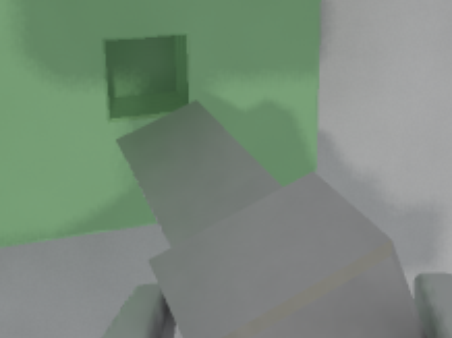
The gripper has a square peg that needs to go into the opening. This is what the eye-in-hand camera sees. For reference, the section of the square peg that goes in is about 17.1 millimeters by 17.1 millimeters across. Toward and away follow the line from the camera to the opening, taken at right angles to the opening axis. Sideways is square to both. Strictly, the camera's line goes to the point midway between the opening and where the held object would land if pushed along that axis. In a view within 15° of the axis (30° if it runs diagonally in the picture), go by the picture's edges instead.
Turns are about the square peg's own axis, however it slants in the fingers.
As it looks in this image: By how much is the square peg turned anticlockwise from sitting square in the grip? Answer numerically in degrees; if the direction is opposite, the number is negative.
+18.7
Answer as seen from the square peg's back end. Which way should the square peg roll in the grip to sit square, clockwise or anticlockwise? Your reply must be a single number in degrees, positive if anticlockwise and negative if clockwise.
-18.7
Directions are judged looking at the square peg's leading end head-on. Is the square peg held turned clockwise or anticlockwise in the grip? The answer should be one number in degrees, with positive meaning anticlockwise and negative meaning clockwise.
-18.7
